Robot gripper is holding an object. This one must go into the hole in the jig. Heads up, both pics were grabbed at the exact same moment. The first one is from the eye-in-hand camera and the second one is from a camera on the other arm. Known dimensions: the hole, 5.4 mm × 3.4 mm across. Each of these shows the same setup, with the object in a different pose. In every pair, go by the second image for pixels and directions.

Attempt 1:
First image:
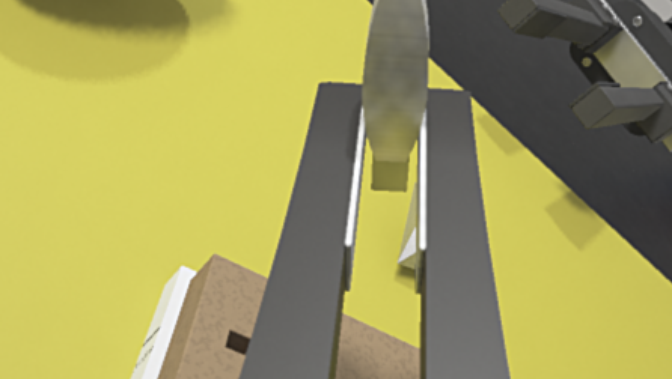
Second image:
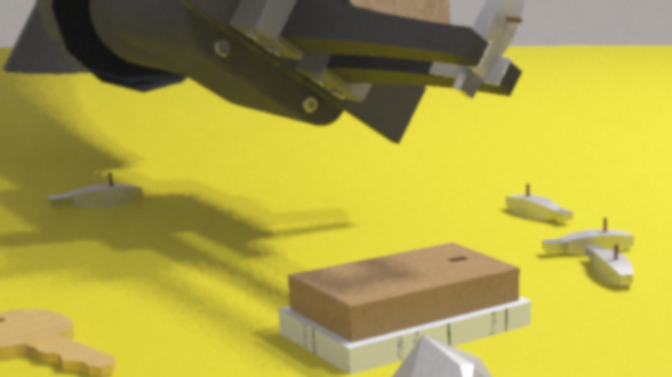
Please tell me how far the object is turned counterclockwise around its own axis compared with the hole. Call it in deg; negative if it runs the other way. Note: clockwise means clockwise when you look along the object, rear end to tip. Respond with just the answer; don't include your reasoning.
0
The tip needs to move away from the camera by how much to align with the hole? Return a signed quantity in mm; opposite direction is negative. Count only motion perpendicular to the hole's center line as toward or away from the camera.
-0.9
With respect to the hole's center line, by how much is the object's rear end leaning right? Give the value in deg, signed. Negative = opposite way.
26
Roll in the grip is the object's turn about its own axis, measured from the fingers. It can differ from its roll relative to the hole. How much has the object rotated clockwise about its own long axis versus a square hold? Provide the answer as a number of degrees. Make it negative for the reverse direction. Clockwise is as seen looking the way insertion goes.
0
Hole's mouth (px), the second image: (457, 258)

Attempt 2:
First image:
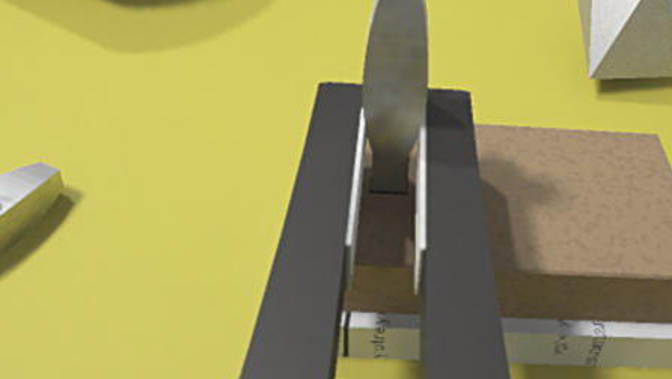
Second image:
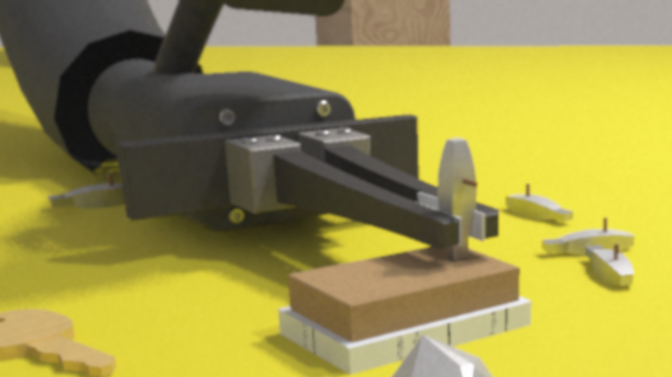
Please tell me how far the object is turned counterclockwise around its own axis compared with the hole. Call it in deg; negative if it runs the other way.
0
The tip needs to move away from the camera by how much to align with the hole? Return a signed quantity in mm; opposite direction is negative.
0.0
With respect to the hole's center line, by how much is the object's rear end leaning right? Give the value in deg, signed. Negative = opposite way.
0
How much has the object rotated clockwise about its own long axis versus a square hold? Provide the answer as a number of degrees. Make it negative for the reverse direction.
0
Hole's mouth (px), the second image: (457, 258)

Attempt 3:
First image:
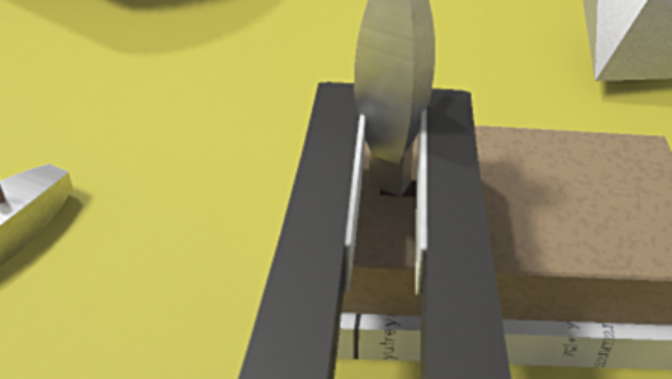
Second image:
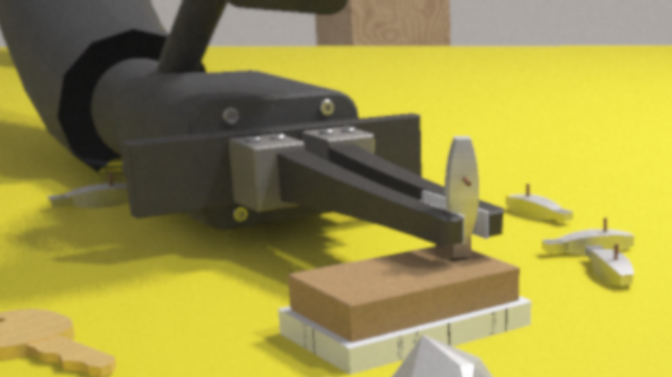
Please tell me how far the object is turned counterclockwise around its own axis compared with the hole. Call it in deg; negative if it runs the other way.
-24
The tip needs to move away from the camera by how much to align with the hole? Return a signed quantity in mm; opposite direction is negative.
-0.8
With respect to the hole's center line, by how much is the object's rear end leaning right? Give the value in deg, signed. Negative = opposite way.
1
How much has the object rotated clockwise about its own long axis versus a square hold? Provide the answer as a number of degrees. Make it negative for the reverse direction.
24
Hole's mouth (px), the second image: (457, 258)

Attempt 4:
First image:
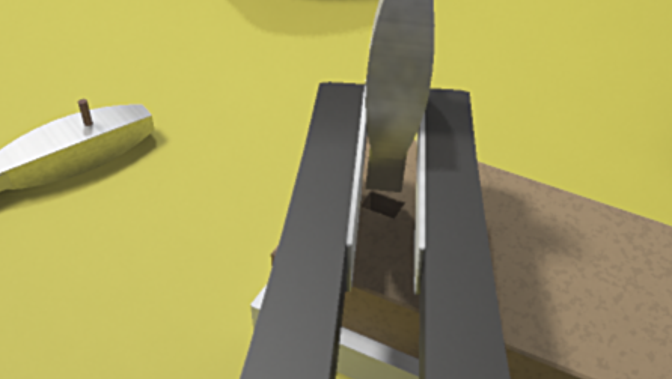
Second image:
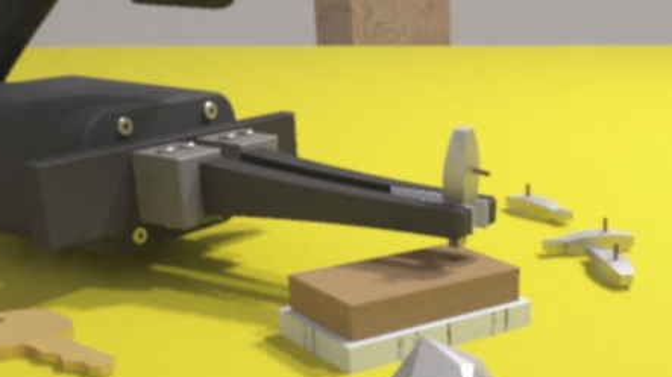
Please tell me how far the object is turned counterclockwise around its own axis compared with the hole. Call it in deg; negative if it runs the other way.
23
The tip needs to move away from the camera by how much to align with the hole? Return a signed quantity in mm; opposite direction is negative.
0.0
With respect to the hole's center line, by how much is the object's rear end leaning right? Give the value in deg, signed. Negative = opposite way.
3
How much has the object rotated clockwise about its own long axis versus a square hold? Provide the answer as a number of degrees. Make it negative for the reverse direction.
0
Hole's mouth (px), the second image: (457, 258)

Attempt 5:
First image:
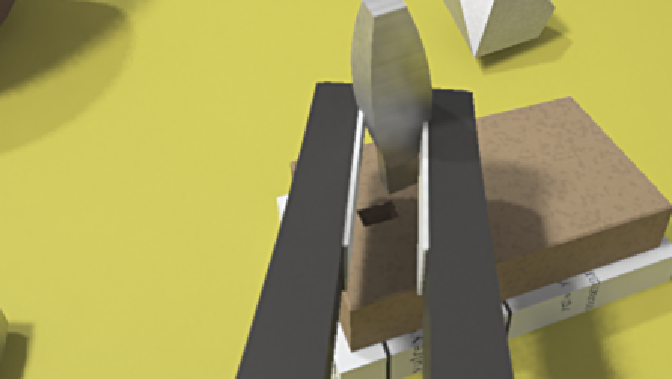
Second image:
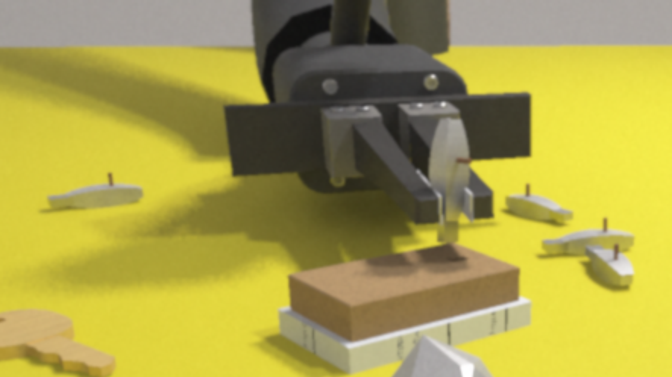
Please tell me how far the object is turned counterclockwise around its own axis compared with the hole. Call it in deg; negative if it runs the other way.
3
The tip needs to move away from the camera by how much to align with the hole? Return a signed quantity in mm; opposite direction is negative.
2.0
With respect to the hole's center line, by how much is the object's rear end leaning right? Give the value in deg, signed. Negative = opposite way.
2
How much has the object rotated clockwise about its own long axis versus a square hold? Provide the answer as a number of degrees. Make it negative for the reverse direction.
-27
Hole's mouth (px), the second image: (457, 258)

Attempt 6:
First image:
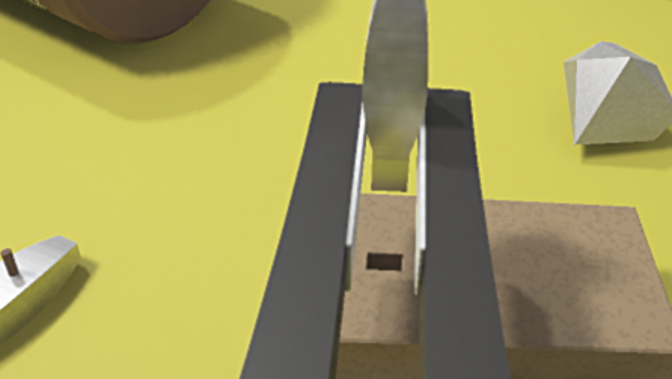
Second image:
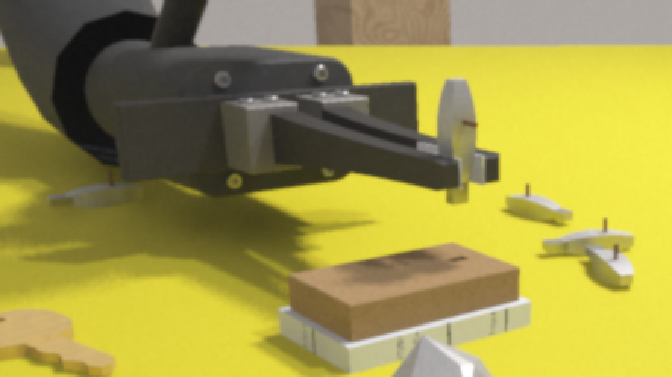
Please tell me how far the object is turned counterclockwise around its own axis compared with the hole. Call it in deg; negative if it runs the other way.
0
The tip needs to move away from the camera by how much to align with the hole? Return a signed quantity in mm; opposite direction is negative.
0.1
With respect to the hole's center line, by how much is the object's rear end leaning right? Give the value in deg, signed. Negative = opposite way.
0
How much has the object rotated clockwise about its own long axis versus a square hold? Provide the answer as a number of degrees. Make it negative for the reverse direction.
0
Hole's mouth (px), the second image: (457, 258)
